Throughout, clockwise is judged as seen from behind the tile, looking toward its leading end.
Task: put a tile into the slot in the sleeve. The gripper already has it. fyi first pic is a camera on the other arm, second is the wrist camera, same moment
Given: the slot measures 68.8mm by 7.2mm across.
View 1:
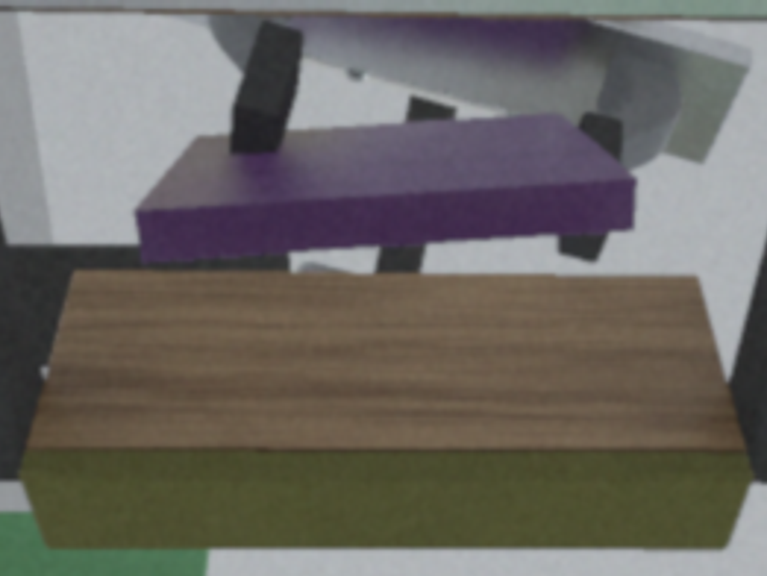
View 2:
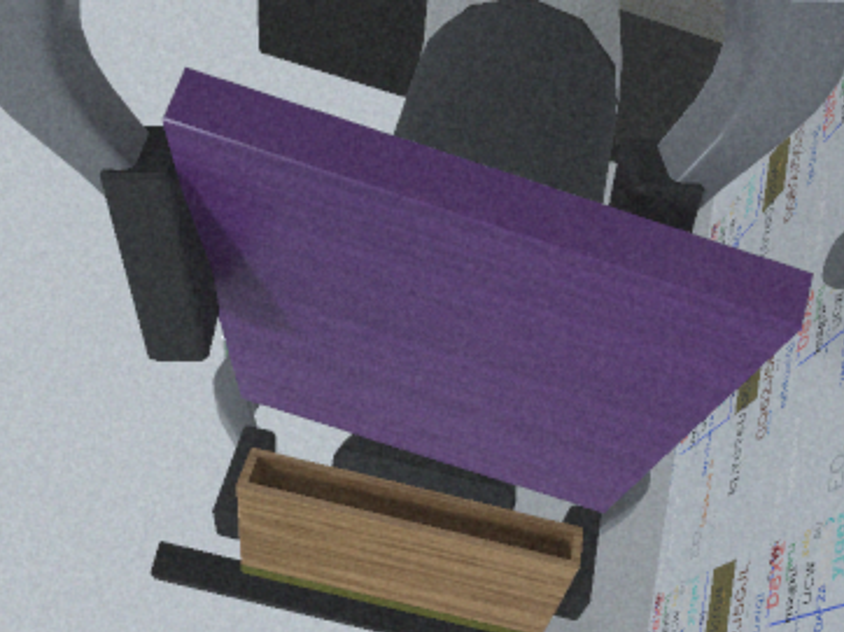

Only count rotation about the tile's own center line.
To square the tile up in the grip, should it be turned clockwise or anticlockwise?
anticlockwise

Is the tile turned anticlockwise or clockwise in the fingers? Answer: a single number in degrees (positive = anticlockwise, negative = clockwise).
-17
